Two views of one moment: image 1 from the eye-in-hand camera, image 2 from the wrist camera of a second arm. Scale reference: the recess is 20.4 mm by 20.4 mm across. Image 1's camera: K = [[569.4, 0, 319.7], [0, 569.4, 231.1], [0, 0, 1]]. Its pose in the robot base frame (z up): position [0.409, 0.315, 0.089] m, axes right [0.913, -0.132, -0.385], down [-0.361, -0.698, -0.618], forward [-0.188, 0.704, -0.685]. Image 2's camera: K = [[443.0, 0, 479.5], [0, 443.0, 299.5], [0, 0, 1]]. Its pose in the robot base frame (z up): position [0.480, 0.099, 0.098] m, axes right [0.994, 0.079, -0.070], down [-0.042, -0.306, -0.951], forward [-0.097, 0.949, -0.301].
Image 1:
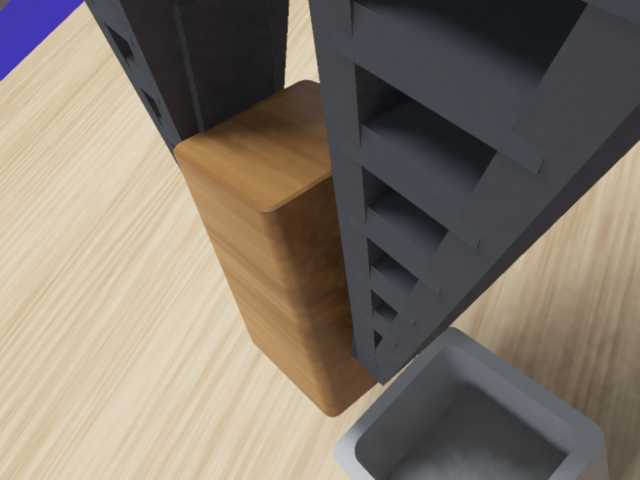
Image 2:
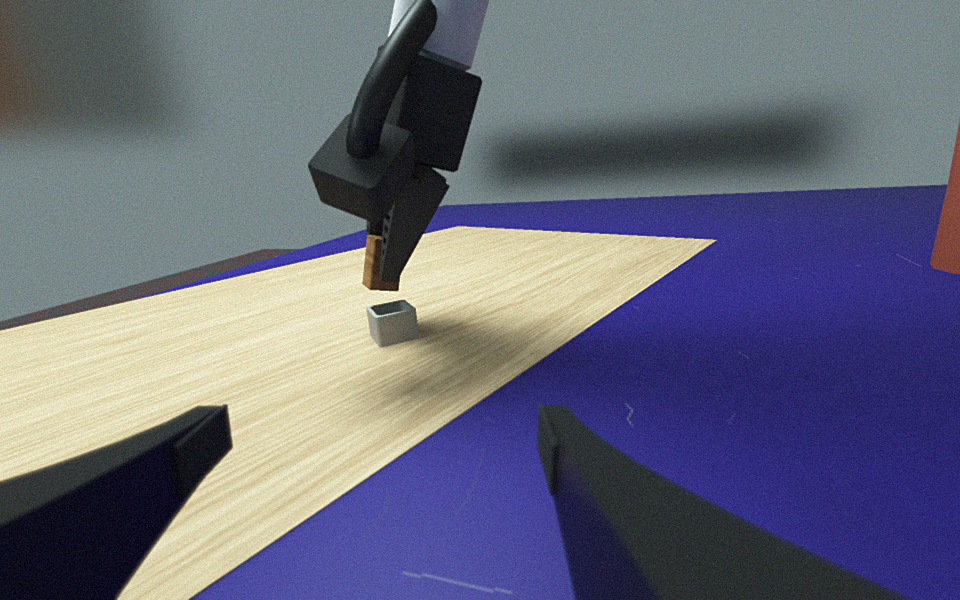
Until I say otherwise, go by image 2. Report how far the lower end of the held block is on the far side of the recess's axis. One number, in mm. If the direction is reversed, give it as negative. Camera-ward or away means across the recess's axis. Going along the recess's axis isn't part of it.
17
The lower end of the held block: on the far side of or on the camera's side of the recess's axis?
far side
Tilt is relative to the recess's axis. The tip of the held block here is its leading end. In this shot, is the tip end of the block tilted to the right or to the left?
It's tilted to the left.
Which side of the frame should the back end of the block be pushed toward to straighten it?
Left
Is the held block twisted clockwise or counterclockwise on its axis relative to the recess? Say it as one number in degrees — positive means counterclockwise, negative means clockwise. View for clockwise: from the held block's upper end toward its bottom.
1
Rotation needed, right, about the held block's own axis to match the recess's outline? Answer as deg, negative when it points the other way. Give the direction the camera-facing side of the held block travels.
-1
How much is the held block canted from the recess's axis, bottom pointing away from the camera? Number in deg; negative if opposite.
-3
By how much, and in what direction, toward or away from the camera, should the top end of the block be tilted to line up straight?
3° toward the camera
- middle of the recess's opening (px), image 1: (457, 443)
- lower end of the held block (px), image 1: (341, 335)
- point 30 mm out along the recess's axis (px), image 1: (381, 318)
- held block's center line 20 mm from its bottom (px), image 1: (310, 218)
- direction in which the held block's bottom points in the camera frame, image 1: [0.19, 0.76, 0.61]
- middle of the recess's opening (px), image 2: (390, 307)
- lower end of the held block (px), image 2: (380, 287)
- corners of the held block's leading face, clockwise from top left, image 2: (361, 283), (389, 285), (399, 291), (369, 290)
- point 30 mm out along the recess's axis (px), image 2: (383, 258)
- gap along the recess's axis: 9 mm
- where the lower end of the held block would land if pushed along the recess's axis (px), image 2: (382, 300)
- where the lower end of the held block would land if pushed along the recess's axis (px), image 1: (363, 364)
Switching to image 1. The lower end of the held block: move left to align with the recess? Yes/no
no
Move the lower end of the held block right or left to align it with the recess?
right
